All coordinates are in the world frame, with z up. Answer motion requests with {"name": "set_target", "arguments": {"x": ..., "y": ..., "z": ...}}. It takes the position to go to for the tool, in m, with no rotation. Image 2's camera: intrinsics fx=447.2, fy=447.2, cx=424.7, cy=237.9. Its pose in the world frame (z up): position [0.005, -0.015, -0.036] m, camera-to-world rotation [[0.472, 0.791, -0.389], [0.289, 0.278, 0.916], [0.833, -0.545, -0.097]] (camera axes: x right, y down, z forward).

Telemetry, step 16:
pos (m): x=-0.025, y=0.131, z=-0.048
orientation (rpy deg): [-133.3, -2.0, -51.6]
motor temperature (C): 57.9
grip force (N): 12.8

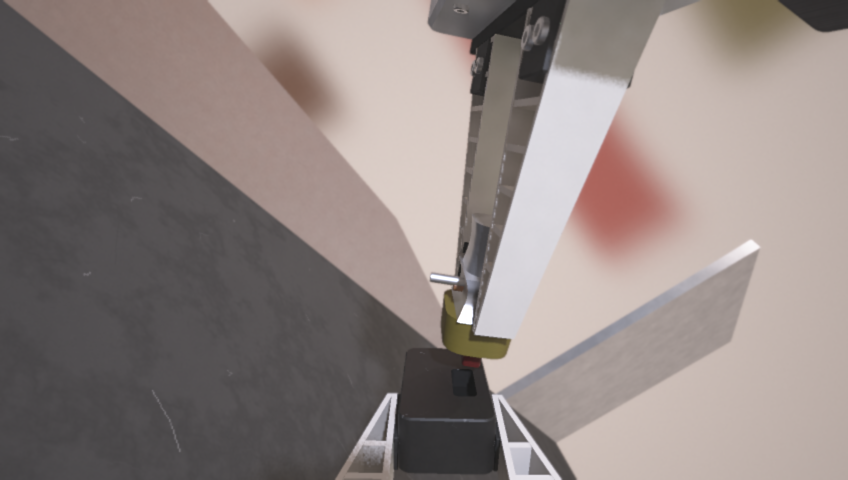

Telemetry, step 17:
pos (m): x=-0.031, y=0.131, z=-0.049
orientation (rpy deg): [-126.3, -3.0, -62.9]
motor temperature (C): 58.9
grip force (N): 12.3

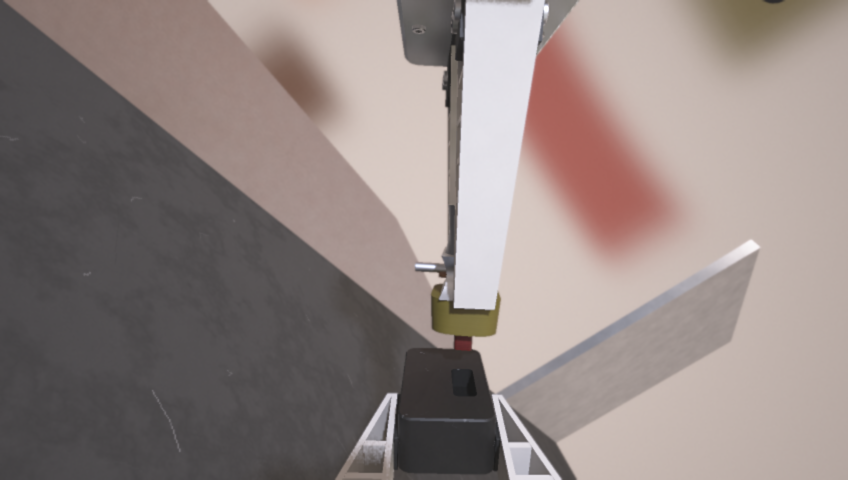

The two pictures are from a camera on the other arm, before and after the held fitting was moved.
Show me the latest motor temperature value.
58.9 C
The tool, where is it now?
x=-0.031, y=0.131, z=-0.049
